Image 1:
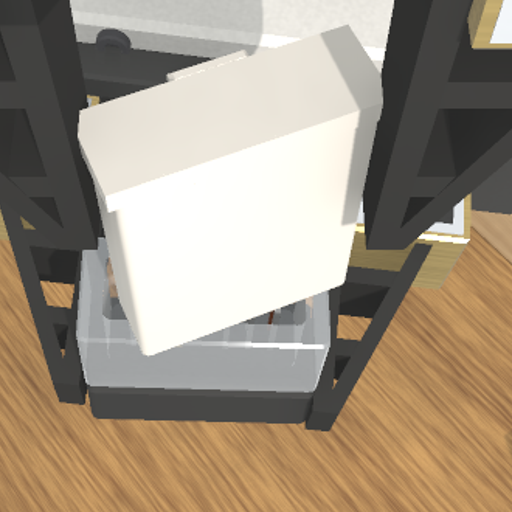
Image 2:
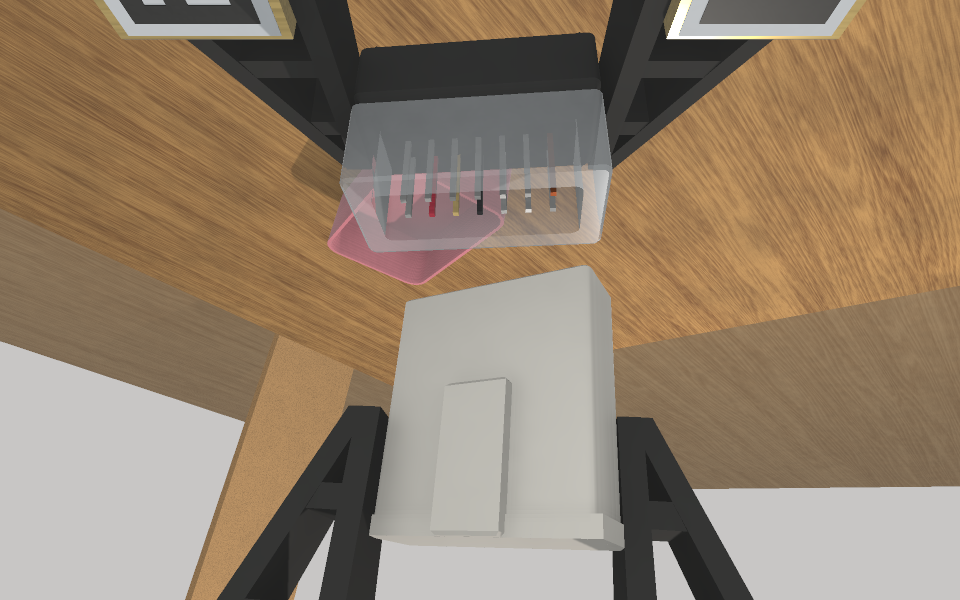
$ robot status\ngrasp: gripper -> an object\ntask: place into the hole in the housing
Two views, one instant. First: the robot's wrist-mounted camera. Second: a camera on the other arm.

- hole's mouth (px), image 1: (205, 290)
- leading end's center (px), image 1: (232, 290)
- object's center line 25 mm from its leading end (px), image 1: (232, 126)
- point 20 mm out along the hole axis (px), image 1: (211, 180)
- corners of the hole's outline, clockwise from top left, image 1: (105, 255), (304, 262), (306, 325), (101, 319)
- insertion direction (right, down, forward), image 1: [-0.06, 0.39, 0.92]
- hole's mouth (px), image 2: (478, 215)
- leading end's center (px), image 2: (504, 299)
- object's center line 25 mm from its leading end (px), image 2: (492, 517)
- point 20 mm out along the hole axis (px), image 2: (476, 371)
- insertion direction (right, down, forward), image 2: [0.01, -0.88, 0.48]
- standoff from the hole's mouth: 9 mm
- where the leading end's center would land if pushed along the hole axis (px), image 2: (504, 240)
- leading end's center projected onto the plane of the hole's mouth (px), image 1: (228, 330)
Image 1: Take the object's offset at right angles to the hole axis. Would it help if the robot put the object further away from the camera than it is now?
Yes
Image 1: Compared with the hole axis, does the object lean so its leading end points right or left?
right
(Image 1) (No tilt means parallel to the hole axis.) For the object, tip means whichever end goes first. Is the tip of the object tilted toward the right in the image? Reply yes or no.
yes
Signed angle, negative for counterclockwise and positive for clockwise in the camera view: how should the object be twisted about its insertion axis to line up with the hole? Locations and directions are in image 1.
23°
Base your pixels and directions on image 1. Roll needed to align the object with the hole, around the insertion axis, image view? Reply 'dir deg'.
cw 23
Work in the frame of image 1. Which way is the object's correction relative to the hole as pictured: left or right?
Left
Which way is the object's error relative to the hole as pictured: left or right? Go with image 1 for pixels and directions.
Right
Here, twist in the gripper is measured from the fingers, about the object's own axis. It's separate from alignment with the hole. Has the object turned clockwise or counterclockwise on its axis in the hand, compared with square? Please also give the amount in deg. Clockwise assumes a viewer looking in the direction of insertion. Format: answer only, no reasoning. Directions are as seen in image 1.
counterclockwise, 23°
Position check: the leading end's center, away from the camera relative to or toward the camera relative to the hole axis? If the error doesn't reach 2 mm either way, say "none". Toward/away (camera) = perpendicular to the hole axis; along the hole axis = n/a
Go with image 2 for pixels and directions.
away
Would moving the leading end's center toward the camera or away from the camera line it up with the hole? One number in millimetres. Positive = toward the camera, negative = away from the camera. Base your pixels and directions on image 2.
5
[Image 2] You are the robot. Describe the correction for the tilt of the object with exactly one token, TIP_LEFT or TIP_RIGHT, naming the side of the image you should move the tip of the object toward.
TIP_LEFT
